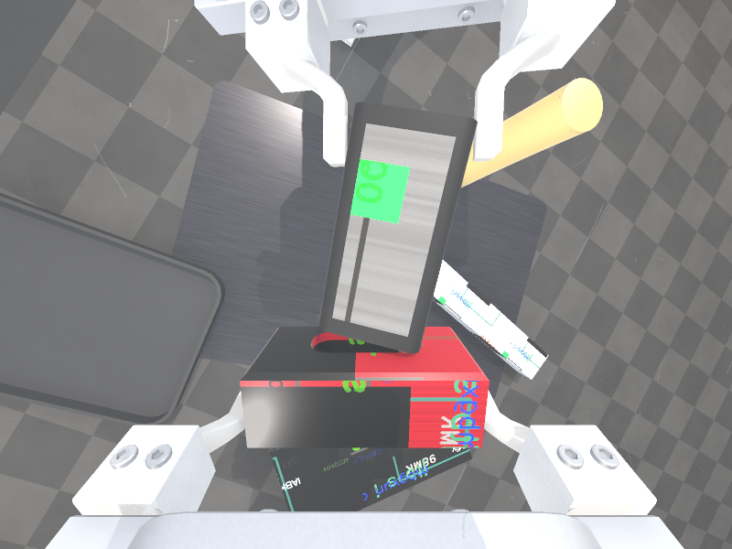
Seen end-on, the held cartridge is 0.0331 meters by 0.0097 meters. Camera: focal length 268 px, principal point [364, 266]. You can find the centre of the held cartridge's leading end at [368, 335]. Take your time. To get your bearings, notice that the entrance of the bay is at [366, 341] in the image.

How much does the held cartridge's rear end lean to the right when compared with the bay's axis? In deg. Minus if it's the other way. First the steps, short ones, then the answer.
Leading end at [368, 335]
50 mm back along its center line: [401, 175]
If it were straight, that would be at [369, 172]
The difference has a component of 32.7 px to the right
At about 3.53 px/mm, that's 32.7 / 3.53 = 9.3 mm
Its rear end leans asin(9.3 / 50) = 11° that way, so its leading end points to the left
Final answer: 11
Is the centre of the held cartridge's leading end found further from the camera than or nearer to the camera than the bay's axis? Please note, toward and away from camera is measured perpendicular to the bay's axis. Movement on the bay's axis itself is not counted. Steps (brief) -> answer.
Leading end at [368, 335], bay at [366, 341]
Gap along the axis ≈ 5.6 mm
Pushed straight in, it lands at [368, 351]
Its miss has a component of 9.5 px nearer to the camera
Scale that way ≈ 1.49 px/mm
Offset = 9.5 / 1.49 = 6.4 mm
Final answer: Nearer
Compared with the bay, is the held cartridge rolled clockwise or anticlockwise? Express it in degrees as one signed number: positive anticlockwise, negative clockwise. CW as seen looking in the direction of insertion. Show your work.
Across its leading end, its midline runs from [319, 323] to [419, 348]
Matched to the bay, that would run from [317, 326] to [418, 344]
So it's rolled about 10° clockwise
Final answer: -10
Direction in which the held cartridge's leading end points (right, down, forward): [-0.19, 0.96, 0.21]
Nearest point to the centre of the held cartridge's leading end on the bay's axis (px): [366, 326]
